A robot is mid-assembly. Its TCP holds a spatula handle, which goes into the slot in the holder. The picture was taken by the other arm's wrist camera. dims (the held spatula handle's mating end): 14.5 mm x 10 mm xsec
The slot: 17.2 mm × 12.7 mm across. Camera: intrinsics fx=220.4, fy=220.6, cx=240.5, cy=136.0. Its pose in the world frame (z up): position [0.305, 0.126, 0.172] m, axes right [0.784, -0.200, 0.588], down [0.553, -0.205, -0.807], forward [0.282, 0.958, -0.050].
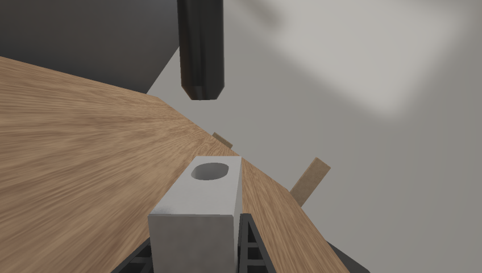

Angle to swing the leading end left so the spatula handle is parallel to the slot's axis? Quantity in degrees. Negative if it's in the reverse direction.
-1

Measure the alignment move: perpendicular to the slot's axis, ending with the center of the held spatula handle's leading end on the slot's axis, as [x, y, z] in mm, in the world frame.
[1.0, 4.6, 0.7]

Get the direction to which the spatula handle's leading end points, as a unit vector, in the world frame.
[0.60, 0.00, -0.80]

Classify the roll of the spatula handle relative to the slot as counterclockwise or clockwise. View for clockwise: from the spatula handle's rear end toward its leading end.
Clockwise

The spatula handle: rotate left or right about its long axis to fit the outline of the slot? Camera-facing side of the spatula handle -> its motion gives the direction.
Right

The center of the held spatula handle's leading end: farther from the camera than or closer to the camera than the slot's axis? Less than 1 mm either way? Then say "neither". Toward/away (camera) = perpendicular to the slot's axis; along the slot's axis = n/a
Closer

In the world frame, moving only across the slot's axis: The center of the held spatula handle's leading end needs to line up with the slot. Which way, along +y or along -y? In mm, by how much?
+y, 5 mm
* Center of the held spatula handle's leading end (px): [204, 99]
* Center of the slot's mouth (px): [210, 170]
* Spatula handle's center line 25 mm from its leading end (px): [201, 11]
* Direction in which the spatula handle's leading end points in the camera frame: [0.00, 0.98, 0.21]
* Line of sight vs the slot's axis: 69°
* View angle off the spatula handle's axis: 87°
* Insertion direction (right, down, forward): [0.01, 0.98, 0.21]
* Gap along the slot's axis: 25 mm
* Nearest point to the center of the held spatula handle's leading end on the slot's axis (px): [207, 98]
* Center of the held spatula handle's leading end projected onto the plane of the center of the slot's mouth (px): [207, 175]
